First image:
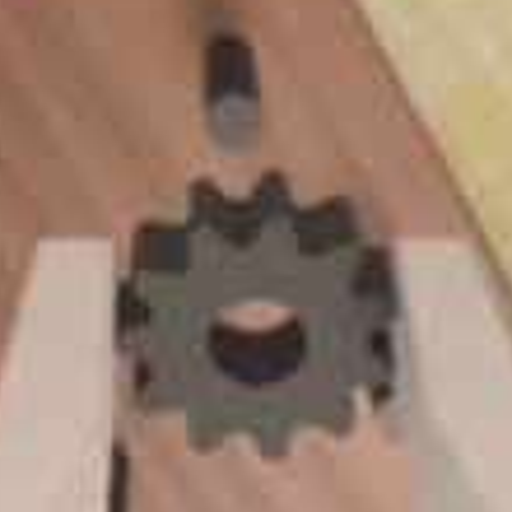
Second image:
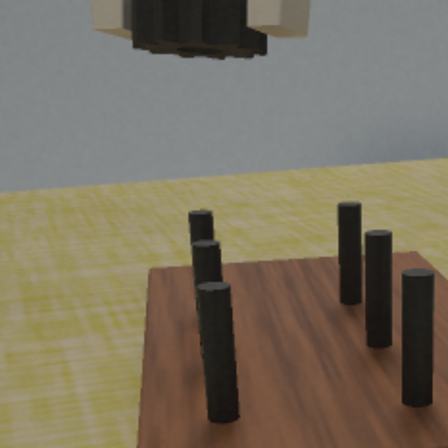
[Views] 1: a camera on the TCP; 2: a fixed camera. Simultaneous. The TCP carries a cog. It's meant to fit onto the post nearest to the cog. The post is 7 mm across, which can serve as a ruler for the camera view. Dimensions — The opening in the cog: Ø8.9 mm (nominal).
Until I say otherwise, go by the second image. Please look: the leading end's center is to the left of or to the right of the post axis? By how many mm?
Right, 0.9 mm

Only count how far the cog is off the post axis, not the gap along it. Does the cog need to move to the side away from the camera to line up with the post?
No

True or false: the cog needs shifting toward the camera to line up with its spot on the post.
True

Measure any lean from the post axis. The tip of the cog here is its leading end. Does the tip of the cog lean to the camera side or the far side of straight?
It leans to the camera side, by 8°.

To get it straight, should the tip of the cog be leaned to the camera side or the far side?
Lean it 8° to the far side.

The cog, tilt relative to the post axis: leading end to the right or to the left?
Left
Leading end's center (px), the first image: [254, 289]
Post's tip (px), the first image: [235, 123]
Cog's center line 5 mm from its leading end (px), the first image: [255, 319]
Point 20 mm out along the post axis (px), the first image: [241, 179]
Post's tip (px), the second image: [213, 285]
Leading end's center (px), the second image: [199, 50]
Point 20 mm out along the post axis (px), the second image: [205, 186]
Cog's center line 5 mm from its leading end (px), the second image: [199, 22]
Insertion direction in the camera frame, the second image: [0.03, 0.91, 0.41]
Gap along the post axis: 44.8 mm
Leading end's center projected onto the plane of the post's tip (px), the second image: [217, 283]
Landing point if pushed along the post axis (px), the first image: [236, 141]
